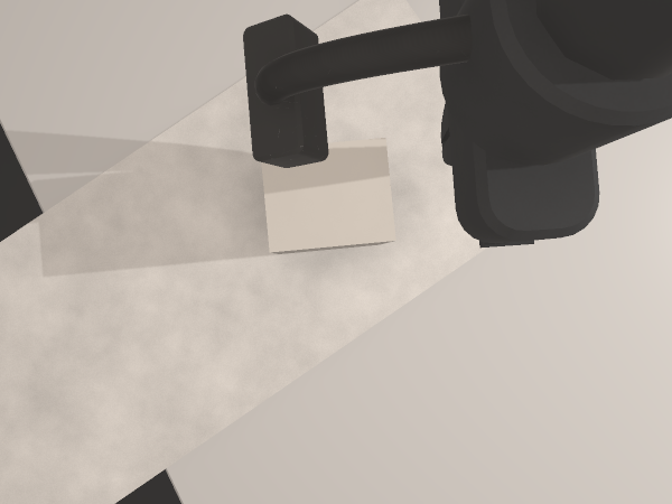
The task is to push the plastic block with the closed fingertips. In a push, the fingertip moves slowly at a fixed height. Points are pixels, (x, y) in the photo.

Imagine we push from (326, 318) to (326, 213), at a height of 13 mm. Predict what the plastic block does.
It slides along with almost no turn.
